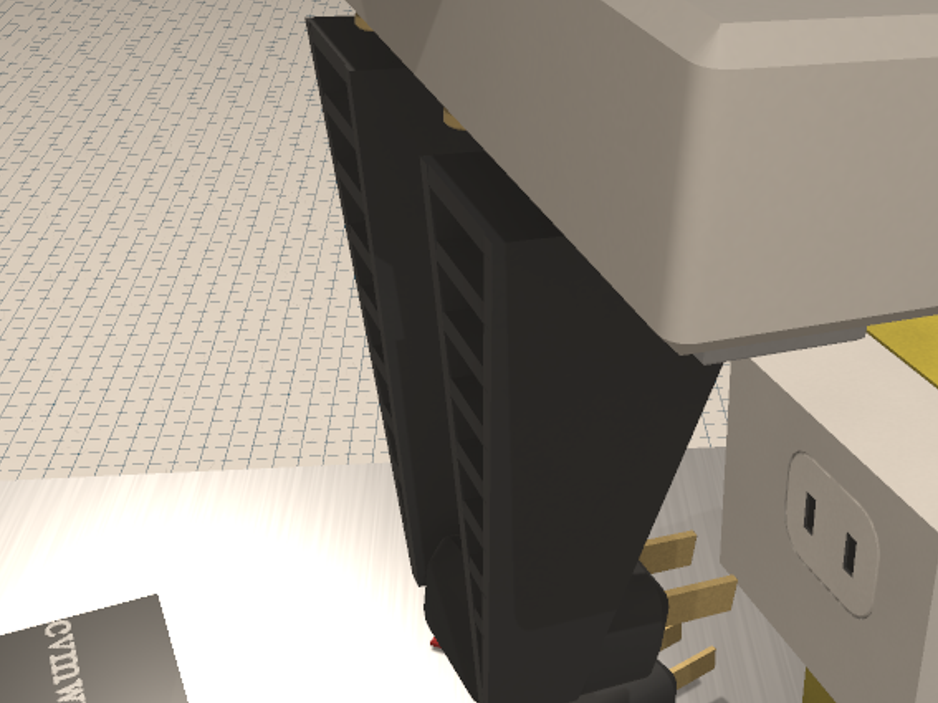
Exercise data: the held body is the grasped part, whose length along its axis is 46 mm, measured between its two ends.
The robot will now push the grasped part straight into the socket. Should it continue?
No. Tilt the grasped part's rear end 3° down in the image and 8° away from the camera, pivoting on its tip. Then guide it straight in.
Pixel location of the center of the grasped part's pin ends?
(713, 569)
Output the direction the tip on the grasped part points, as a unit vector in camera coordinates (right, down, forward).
[0.86, -0.12, 0.50]
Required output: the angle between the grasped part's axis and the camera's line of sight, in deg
59°
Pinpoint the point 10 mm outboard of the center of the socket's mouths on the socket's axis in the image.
(779, 549)
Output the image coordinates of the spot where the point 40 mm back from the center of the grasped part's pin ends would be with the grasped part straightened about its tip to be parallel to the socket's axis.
(485, 639)
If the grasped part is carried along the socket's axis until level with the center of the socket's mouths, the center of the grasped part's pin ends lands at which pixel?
(829, 533)
